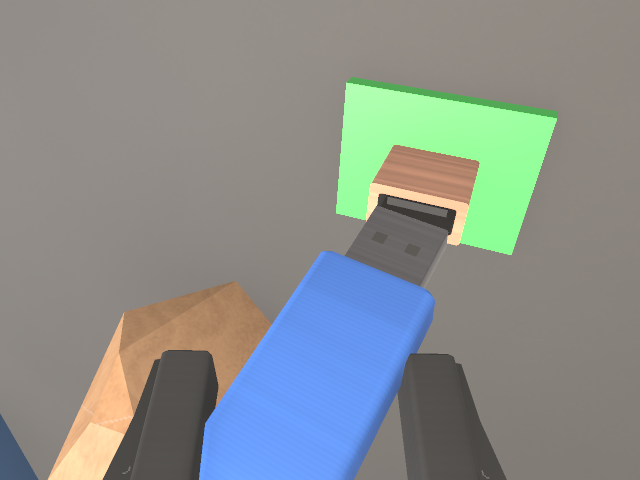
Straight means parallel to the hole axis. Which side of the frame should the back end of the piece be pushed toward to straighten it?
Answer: Right

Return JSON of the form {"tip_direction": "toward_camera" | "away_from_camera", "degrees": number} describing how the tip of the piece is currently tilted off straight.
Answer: {"tip_direction": "toward_camera", "degrees": 20}

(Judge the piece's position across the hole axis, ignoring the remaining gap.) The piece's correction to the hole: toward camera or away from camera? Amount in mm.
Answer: Toward camera, 1.1 mm.

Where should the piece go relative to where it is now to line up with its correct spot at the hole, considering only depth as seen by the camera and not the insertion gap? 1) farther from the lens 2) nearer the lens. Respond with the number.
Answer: 2

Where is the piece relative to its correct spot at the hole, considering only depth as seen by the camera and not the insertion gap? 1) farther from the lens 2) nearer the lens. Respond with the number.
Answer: 1
